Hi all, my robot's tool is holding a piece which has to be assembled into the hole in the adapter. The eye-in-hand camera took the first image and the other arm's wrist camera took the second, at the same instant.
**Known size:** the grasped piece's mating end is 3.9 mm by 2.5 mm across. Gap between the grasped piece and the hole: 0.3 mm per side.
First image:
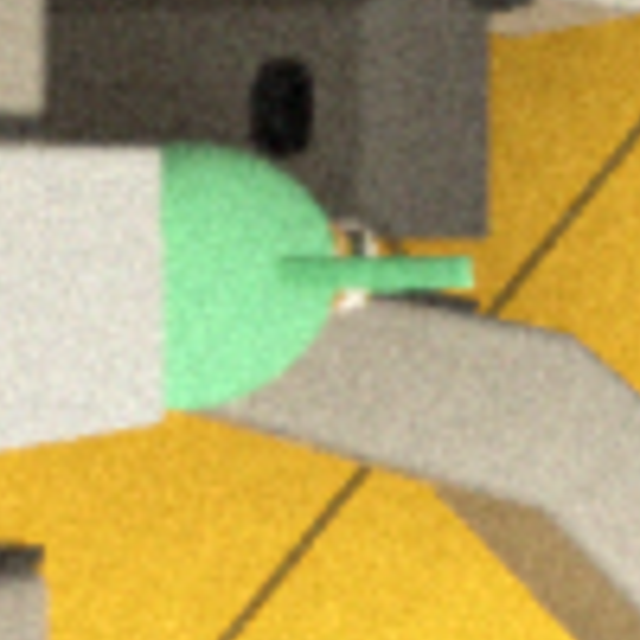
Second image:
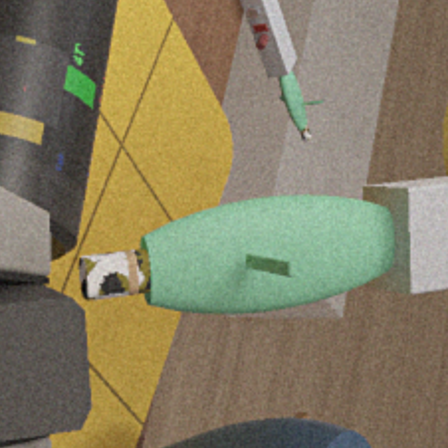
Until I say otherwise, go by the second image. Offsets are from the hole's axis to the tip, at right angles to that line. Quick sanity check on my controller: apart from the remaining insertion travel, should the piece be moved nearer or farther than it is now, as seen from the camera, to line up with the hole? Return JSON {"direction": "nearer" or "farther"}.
{"direction": "farther"}
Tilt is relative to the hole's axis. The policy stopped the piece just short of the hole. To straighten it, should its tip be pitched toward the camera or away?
Its tip should be pitched away from the camera.
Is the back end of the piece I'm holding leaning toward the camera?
No.
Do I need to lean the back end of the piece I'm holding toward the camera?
Yes.
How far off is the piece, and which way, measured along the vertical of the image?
6 mm toward the top
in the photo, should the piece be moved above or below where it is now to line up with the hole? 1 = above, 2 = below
2
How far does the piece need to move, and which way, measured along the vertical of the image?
6 mm toward the bottom
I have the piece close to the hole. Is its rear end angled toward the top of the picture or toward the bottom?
Top
